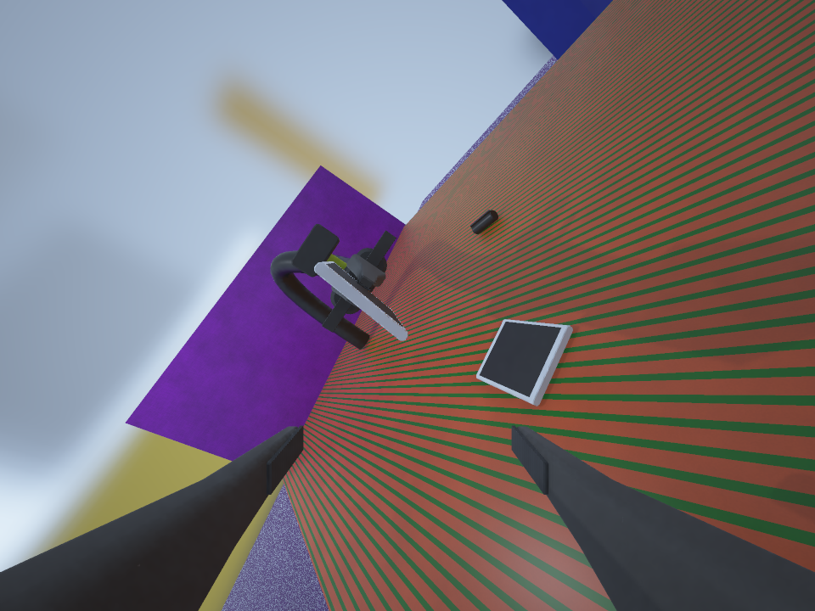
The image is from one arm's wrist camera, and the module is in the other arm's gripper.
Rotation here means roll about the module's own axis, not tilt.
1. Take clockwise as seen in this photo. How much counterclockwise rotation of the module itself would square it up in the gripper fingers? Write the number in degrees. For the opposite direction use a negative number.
6
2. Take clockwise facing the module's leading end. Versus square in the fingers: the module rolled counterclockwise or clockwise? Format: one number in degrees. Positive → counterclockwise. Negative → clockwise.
-6
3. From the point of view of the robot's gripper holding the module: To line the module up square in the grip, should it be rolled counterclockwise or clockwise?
Clockwise
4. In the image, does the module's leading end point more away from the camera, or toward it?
Toward
